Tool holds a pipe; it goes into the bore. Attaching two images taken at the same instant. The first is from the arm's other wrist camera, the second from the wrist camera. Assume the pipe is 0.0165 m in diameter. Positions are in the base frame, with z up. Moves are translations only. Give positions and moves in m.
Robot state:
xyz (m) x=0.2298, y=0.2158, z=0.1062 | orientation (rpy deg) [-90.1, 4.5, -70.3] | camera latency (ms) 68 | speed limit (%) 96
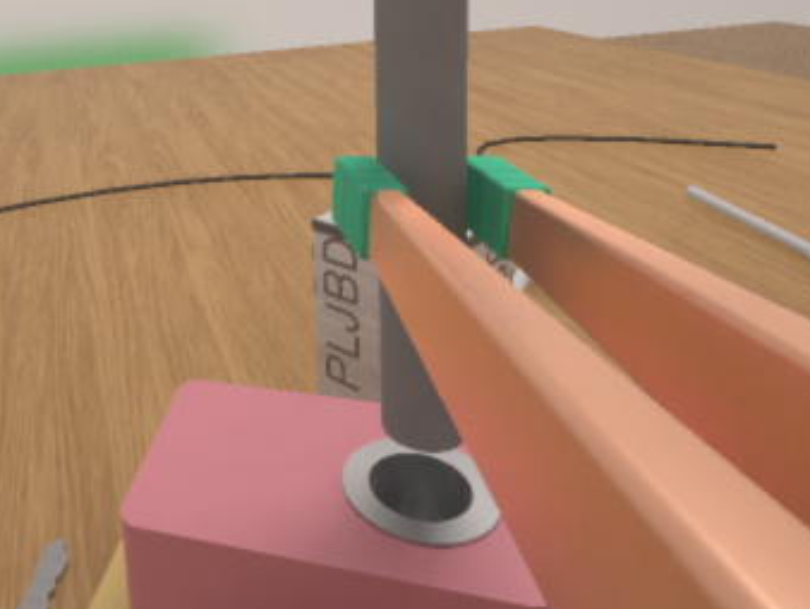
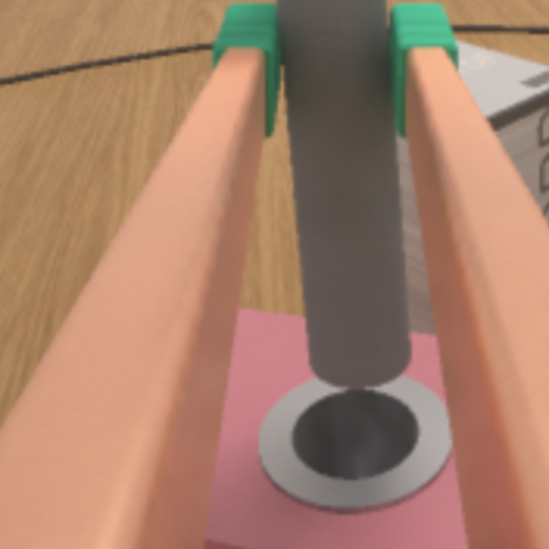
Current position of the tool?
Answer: x=0.2298, y=0.2158, z=0.1062
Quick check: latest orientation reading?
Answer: [-90.1, 4.5, -70.3]
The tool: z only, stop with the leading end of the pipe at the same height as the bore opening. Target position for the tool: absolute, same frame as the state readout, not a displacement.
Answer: x=0.2298, y=0.2158, z=0.0945
